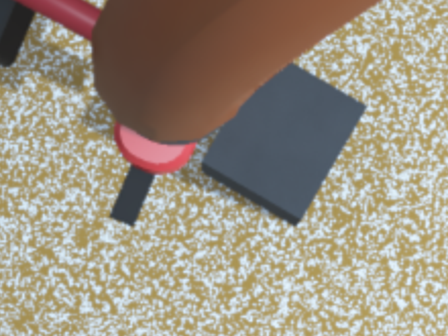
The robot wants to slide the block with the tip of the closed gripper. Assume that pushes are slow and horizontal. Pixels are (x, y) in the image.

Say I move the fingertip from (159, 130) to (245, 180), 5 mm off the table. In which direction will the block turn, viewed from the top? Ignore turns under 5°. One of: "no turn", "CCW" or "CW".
CCW

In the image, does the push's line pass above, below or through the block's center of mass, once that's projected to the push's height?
Below it

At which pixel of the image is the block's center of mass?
(282, 140)

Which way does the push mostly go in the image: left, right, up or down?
right
